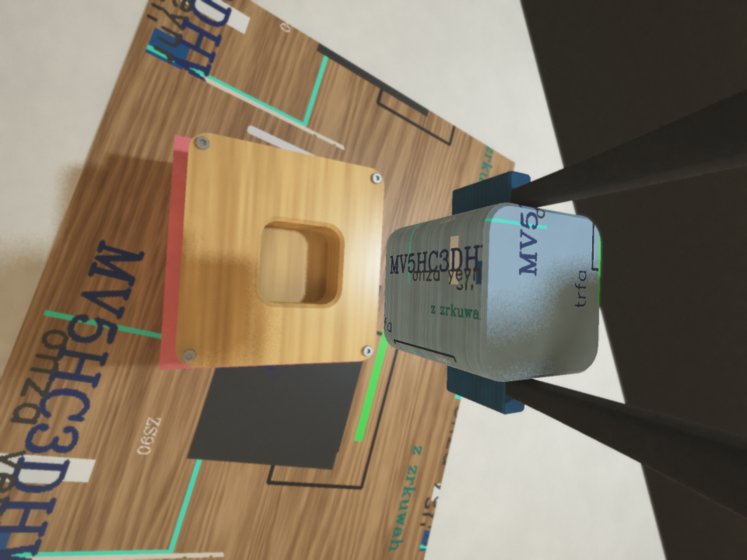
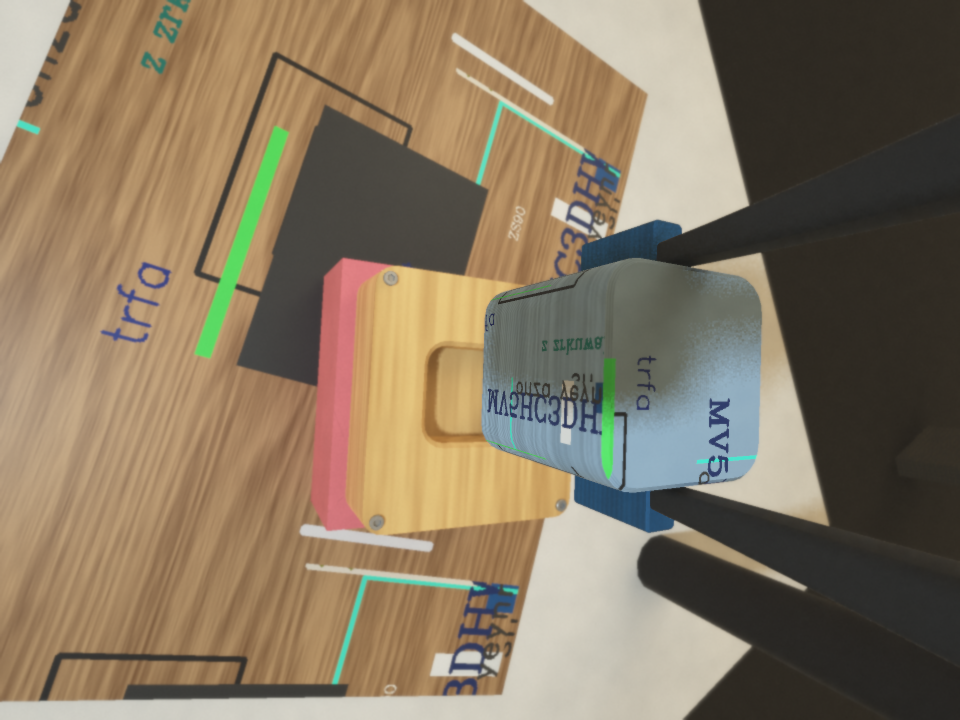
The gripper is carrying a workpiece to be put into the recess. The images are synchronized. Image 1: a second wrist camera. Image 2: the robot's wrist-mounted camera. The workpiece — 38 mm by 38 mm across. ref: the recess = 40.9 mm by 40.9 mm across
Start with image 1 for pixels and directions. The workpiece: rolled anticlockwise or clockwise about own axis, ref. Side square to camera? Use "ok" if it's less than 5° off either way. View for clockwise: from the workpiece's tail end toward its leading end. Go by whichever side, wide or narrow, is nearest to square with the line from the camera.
ok

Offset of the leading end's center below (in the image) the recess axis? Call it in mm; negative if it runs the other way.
12.7

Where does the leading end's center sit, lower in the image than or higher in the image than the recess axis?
Lower

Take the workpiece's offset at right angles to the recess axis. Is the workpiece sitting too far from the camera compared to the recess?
Yes

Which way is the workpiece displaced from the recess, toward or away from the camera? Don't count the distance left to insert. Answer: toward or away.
away
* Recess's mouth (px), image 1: (302, 263)
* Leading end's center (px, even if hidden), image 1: (435, 289)
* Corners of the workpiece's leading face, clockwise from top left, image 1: (388, 228), (479, 239), (476, 343), (384, 347)
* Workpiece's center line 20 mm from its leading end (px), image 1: (476, 291)
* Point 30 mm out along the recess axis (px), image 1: (320, 260)
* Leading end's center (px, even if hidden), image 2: (549, 372)
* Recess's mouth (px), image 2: (472, 395)
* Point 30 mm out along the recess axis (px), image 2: (506, 400)
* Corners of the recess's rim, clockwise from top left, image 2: (430, 344), (516, 350), (511, 442), (425, 443)
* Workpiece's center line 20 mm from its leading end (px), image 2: (601, 373)
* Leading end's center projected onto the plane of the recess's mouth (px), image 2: (428, 368)
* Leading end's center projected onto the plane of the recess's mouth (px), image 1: (339, 286)

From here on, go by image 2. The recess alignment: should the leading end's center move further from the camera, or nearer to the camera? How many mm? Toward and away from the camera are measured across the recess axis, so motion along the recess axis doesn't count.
21.1 mm further

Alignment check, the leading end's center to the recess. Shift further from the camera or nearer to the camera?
Further
